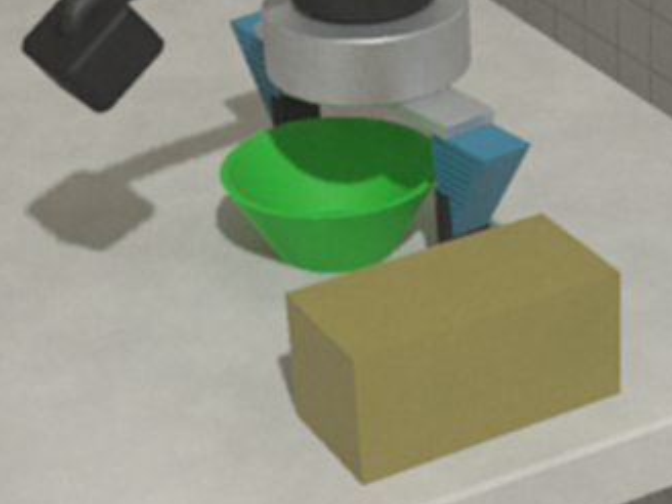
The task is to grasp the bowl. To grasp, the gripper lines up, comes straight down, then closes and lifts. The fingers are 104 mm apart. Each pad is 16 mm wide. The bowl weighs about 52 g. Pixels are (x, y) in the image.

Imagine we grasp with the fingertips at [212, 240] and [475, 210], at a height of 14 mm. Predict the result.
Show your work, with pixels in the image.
Way in: clear.
The fingers overlap it by 21 mm from their tips.
Width at the pads: 86 mm
Once gripped, the pads press on it about 10° from head-on.
Weight: about 52 g
Center of mass: [334, 208], 12 mm horizontally from the middle of where it's gripped
The pads can hold that.
Answer: It's held firmly, and lifts cleanly.
